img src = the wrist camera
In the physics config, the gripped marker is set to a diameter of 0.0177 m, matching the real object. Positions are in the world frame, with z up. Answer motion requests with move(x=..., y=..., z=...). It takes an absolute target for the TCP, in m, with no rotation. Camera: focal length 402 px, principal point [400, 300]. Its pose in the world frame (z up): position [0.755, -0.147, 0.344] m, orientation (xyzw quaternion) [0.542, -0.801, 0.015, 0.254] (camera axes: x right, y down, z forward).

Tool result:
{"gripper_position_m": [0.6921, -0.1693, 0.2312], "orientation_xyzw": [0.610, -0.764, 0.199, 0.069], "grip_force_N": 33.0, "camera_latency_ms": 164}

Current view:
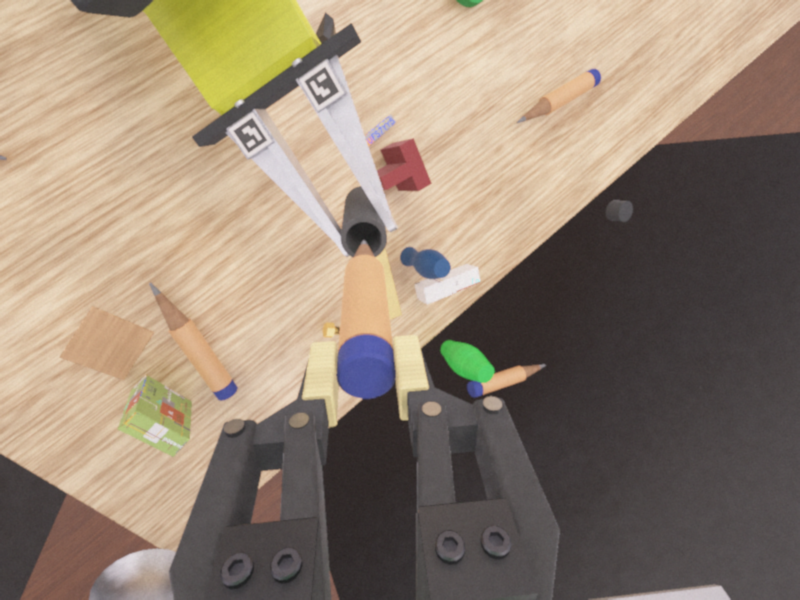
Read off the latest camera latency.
164 ms
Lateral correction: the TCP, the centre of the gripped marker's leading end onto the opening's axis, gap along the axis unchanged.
move(x=0.6926, y=-0.1694, z=0.2313)
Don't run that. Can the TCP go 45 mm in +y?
move(x=0.6921, y=-0.1243, z=0.2312)
